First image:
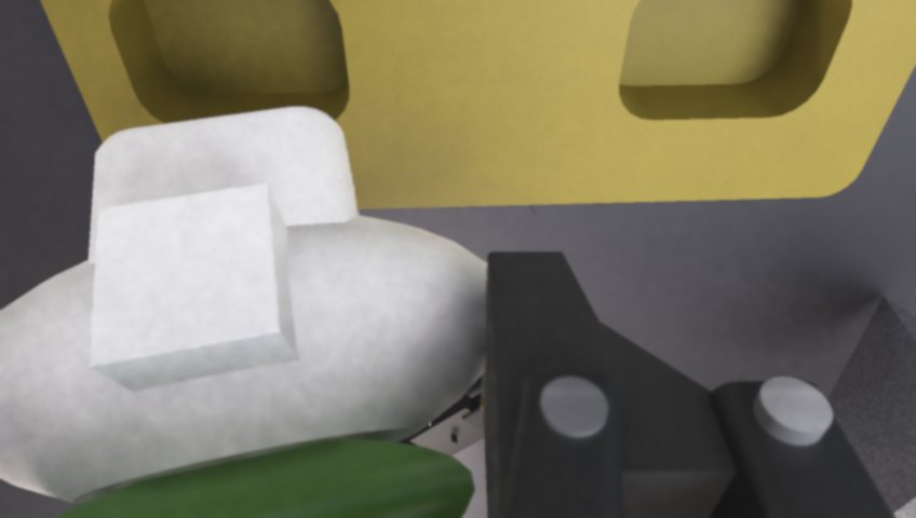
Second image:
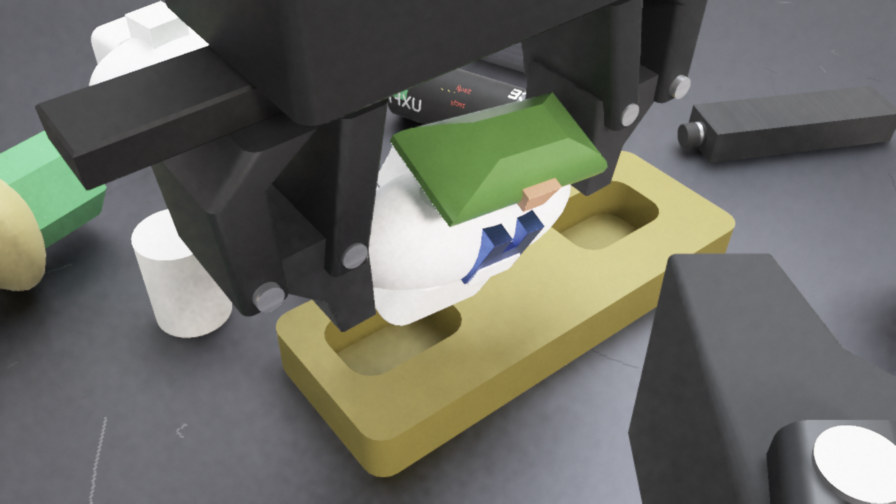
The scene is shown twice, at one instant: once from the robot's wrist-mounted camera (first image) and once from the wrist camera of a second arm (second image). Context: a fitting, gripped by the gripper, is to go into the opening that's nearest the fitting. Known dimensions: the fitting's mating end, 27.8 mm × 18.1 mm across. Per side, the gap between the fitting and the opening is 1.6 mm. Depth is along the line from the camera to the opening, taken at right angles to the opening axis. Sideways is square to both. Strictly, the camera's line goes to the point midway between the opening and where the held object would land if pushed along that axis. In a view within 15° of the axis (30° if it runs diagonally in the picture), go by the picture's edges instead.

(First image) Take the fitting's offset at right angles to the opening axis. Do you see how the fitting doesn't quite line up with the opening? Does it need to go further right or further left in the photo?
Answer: It needs to go further left.
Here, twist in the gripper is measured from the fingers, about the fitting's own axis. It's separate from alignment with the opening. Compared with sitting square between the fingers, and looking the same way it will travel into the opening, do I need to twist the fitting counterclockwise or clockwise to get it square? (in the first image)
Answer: counterclockwise
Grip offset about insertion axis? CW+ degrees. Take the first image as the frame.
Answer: +2°
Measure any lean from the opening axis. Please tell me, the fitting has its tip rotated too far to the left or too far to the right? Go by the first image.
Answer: Too far to the left.
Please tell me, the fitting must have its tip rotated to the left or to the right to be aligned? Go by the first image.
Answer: To the right.
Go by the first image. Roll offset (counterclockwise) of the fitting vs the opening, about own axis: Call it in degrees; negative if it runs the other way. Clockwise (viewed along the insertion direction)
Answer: 0
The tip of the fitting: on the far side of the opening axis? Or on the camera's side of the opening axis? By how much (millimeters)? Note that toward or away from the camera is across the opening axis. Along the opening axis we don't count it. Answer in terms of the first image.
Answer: Far side, 2.9 mm
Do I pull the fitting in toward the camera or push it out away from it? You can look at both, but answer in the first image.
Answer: Pull it in toward the camera, 2.9 mm.
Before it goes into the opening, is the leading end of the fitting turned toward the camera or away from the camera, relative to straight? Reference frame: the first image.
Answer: toward
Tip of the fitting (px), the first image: (234,163)
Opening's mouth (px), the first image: (235,60)
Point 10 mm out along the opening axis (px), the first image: (216,91)
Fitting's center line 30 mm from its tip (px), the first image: (249,398)
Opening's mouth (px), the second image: (393,325)
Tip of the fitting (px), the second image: (417,278)
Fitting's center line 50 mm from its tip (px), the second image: (521,130)
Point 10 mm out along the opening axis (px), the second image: (392,296)
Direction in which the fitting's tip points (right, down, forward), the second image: [-0.40, 0.53, 0.75]
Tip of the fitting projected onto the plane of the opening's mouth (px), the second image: (418,334)
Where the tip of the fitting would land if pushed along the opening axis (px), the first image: (264,98)
